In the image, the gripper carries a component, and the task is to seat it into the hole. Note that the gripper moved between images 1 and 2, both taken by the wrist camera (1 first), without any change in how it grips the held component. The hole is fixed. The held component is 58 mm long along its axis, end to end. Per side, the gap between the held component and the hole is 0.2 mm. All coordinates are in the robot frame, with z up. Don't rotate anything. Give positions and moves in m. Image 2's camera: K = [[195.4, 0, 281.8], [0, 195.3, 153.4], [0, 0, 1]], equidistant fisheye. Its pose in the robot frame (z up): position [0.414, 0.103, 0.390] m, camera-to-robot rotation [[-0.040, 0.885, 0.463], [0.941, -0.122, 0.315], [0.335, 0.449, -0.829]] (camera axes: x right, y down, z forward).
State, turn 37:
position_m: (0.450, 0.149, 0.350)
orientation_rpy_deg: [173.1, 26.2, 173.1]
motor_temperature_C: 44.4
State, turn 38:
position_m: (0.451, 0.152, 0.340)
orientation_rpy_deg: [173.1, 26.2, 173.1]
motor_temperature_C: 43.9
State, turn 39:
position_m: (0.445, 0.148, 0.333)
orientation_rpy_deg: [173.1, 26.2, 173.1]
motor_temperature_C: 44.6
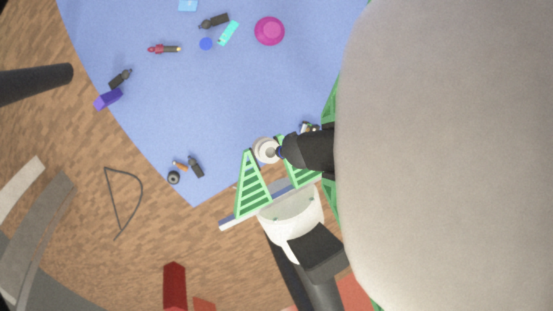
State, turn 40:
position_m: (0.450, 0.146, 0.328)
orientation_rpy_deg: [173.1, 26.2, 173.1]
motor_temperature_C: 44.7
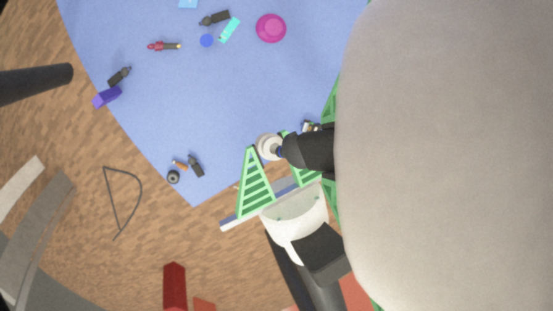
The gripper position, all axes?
(0.450, 0.146, 0.328)

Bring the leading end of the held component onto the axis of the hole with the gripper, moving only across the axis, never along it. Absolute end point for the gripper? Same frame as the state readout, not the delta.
(0.450, 0.146, 0.328)
